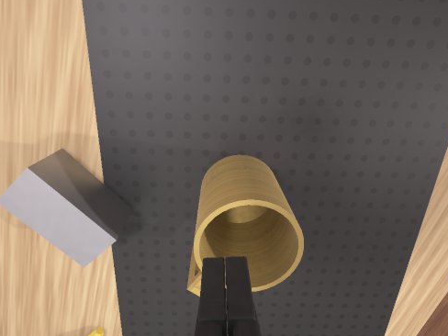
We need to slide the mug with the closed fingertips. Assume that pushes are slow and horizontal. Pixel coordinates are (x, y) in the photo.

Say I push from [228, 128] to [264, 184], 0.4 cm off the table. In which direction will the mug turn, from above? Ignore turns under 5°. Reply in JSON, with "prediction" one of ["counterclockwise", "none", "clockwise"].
{"prediction": "clockwise"}
